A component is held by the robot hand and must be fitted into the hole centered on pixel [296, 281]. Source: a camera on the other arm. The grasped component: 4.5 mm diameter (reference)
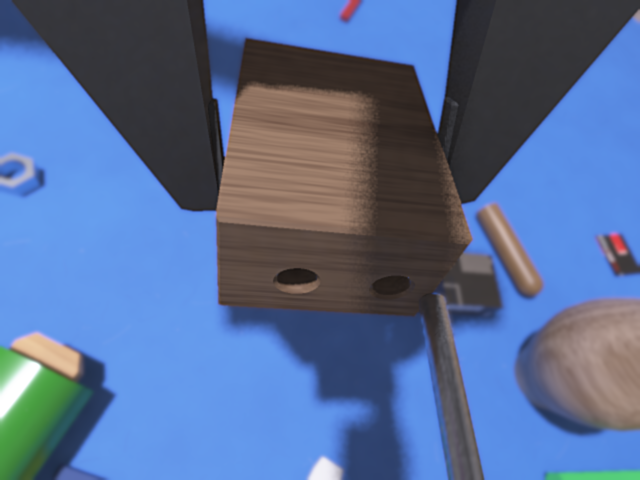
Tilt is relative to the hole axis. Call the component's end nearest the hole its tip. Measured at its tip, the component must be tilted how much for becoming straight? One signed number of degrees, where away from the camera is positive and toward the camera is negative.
-2°

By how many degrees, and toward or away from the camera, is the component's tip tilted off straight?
2 degrees, away from the camera.

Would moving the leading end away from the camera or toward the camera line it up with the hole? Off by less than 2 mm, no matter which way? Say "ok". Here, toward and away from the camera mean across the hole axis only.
toward

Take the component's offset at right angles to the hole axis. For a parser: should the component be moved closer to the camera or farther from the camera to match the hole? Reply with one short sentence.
It should be moved closer to the camera.

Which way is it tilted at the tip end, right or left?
right

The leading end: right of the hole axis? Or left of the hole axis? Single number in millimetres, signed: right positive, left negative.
20.7
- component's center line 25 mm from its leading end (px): (464, 469)
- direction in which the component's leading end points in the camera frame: [0.01, -0.77, 0.64]
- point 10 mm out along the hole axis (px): (296, 343)
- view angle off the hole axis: 58 deg
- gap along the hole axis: 0.3 mm
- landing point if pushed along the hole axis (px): (431, 297)
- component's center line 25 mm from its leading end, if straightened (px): (471, 470)
